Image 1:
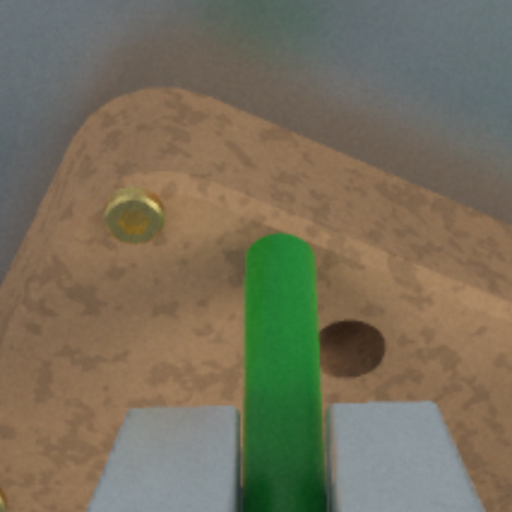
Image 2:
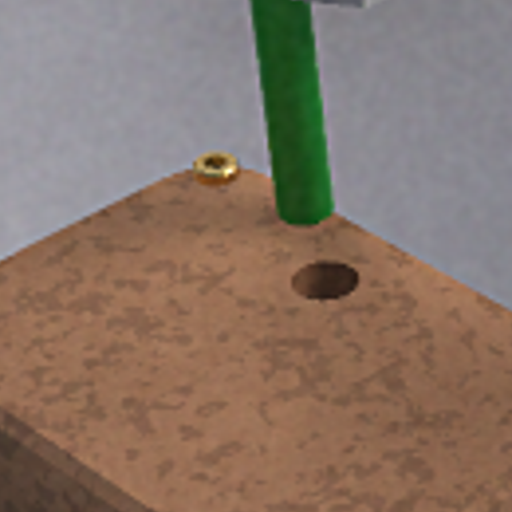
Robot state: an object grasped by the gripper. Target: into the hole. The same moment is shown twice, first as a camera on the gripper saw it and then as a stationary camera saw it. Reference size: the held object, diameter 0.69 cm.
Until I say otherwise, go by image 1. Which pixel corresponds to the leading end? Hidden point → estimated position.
(279, 257)
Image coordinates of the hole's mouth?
(348, 349)
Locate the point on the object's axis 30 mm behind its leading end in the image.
(284, 485)
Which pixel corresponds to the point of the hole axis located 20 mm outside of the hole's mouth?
(363, 486)
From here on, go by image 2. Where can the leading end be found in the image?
(306, 212)
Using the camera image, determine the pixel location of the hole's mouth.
(325, 280)
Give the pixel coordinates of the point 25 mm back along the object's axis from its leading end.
(284, 35)
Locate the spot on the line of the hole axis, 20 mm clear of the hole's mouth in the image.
(315, 133)
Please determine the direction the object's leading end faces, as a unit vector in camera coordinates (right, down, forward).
[0.05, 0.81, 0.58]
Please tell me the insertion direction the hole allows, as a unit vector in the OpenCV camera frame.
[0.02, 0.83, 0.55]
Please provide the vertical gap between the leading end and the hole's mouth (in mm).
0 mm
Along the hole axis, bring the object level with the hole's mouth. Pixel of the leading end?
(306, 215)
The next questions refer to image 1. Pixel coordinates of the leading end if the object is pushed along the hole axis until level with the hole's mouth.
(279, 255)
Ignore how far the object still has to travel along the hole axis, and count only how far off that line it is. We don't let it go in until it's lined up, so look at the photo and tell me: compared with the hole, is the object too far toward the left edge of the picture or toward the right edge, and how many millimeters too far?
Toward the left edge, 6 mm
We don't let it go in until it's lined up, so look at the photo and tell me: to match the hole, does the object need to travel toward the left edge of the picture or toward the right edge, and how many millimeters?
Toward the right edge, 6 mm
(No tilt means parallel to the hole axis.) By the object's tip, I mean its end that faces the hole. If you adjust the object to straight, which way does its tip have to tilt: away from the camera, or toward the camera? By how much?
Away from the camera, 3 degrees
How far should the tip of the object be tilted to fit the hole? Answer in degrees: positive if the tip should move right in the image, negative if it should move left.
-2°
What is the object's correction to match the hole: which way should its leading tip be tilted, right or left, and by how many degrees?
Left, 2 degrees
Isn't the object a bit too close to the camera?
Yes
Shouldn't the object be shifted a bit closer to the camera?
No
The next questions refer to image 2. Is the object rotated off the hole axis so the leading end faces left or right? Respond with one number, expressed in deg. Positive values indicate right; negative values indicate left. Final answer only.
2
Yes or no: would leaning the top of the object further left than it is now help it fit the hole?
no
